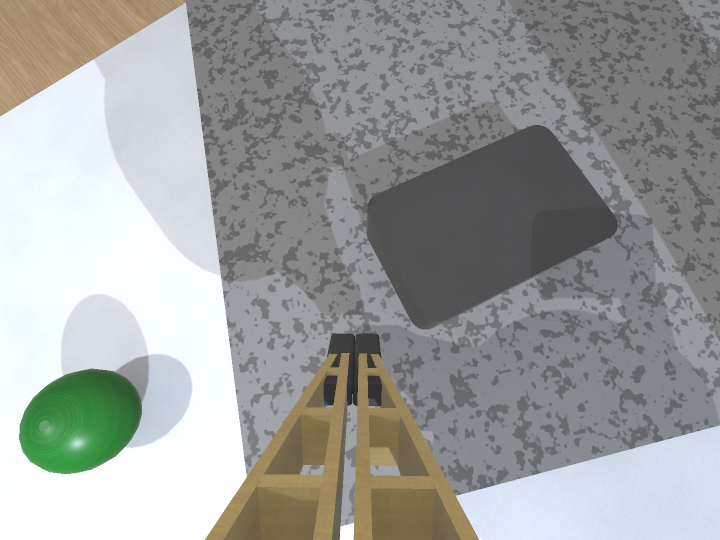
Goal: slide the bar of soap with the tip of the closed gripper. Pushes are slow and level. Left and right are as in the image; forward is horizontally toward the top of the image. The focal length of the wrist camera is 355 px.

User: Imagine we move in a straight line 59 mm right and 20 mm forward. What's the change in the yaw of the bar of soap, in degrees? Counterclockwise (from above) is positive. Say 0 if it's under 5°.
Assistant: 32
